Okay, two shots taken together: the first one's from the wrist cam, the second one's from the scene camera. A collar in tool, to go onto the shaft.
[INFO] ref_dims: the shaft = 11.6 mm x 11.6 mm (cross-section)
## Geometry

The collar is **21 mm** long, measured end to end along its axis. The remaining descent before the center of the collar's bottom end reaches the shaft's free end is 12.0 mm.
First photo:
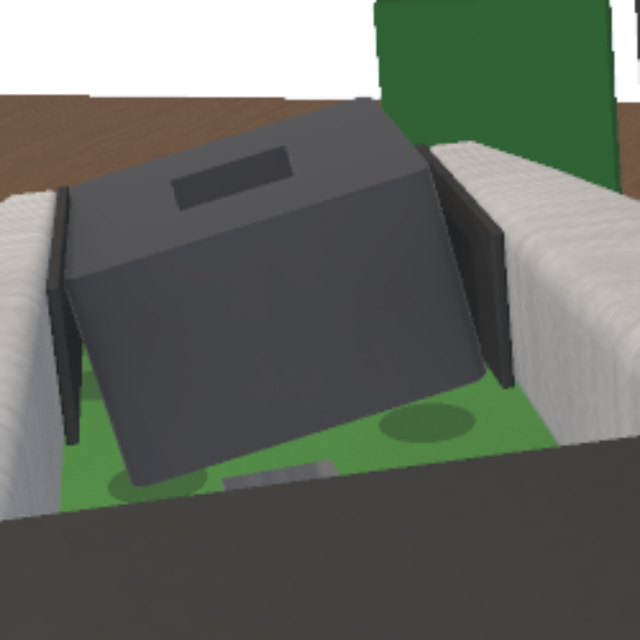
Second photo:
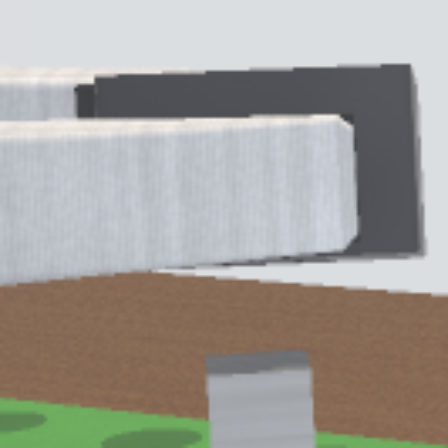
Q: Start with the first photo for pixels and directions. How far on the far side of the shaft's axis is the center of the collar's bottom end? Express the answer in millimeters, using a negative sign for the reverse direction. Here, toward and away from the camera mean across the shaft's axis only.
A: 2.8

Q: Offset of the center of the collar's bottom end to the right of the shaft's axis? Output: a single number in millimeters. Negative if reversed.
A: 1.5

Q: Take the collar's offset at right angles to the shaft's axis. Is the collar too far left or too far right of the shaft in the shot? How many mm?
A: Right, 1.5 mm

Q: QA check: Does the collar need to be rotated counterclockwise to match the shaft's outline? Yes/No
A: Yes

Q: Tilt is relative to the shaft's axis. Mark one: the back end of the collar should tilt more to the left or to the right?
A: right

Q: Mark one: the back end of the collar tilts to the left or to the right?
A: left
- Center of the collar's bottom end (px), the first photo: [290, 367]
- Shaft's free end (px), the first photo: [287, 492]
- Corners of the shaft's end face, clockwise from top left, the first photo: [221, 478], [330, 459], [358, 507], [241, 528]
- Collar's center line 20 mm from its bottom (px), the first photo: [234, 184]
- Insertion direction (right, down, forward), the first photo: [0.10, 0.98, 0.19]
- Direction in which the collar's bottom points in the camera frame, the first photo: [0.28, 0.94, 0.20]
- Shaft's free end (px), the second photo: [257, 362]
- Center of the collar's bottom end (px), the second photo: [273, 262]
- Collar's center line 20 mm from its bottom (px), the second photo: [265, 88]
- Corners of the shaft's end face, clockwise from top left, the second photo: [205, 356], [306, 349], [310, 369], [206, 376]
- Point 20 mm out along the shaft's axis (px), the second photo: [247, 192]
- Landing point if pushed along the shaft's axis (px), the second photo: [280, 364]
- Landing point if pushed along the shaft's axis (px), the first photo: [301, 478]
